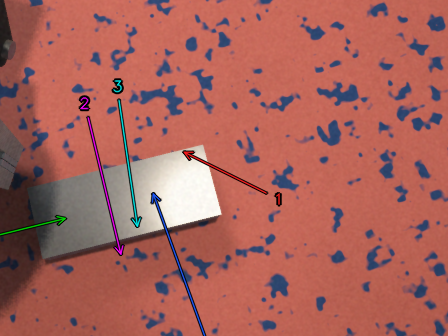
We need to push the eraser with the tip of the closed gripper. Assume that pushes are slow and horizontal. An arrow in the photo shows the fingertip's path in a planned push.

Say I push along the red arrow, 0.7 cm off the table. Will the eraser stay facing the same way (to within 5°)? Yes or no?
No
